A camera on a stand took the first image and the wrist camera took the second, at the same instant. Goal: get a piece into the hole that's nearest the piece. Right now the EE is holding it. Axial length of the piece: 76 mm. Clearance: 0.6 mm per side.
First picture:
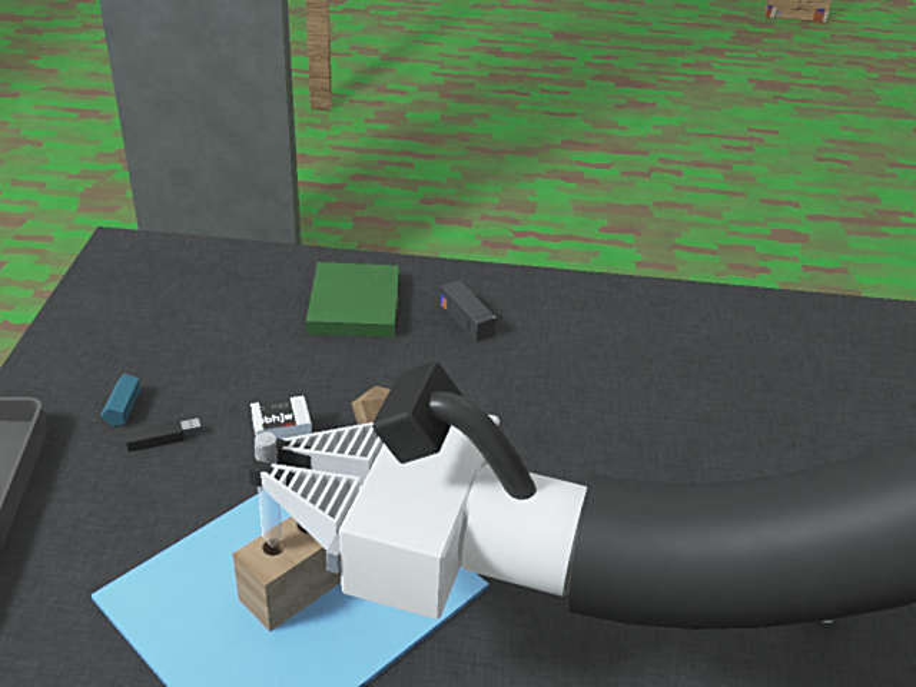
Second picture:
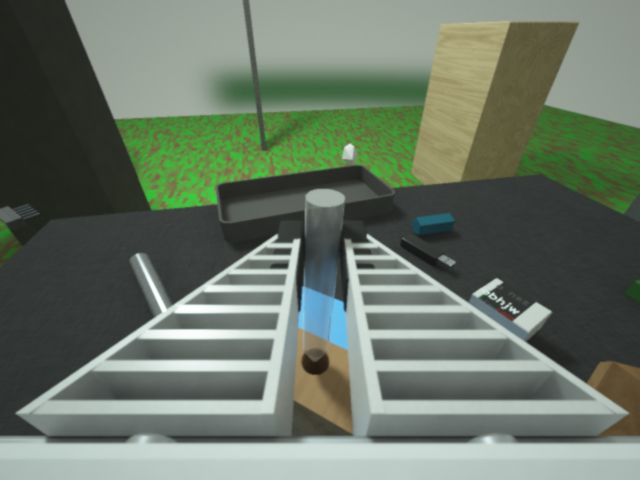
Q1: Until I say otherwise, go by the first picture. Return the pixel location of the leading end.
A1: (272, 545)
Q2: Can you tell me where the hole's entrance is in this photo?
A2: (273, 546)
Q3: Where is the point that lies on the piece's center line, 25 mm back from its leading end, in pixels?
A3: (270, 512)
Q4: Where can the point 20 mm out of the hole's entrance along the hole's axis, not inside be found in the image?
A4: (271, 522)
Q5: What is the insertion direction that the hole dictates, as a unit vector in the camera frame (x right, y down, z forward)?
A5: [-0.04, 0.78, 0.63]
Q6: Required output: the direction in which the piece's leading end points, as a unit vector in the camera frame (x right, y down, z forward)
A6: [-0.05, 0.81, 0.58]
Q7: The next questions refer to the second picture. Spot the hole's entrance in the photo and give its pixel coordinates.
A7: (315, 361)
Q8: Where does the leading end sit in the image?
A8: (314, 358)
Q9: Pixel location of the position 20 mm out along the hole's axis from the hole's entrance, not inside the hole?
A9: (314, 332)
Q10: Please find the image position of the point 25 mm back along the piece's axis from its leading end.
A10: (317, 321)
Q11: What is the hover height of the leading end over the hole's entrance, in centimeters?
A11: 0.14
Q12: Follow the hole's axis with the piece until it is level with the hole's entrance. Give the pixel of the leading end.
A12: (314, 360)
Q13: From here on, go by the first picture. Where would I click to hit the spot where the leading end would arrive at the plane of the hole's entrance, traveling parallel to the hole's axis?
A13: (273, 547)
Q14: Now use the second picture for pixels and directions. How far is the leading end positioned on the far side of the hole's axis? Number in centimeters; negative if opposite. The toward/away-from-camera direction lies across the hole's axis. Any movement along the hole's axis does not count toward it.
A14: 0.03
